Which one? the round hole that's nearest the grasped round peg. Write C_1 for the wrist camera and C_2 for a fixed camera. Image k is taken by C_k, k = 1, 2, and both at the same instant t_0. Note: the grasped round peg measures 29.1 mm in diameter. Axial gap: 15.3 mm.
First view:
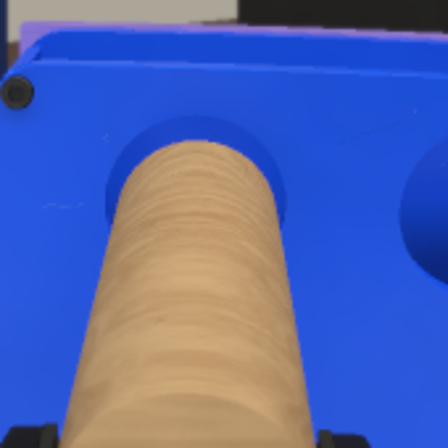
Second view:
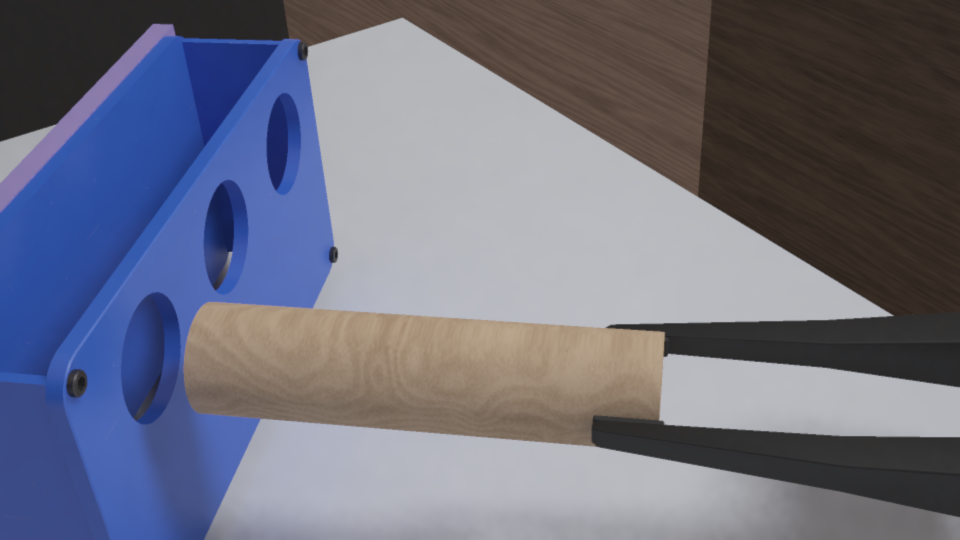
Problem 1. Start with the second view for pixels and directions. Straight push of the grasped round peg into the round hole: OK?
Yes. It's lined up and straight, so push it straight in.
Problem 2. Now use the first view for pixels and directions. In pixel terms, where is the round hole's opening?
[195, 204]
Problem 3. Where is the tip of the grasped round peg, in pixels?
[196, 219]
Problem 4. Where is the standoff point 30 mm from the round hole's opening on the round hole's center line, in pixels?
[193, 249]
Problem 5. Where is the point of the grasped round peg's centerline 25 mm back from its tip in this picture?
[195, 259]
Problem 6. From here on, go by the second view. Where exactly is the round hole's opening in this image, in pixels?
[152, 358]
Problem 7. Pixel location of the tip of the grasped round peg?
[207, 357]
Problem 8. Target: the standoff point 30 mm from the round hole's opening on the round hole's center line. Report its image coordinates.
[261, 366]
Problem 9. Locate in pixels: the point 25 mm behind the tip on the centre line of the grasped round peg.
[299, 364]
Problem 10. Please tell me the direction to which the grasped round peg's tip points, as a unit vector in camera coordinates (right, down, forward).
[-0.98, -0.06, 0.17]
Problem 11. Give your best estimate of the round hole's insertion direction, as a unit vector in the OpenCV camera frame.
[-0.98, -0.06, 0.17]
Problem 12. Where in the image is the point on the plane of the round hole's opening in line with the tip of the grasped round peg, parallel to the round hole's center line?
[152, 353]
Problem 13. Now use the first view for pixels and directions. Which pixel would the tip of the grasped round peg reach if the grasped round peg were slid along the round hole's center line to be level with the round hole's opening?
[197, 197]
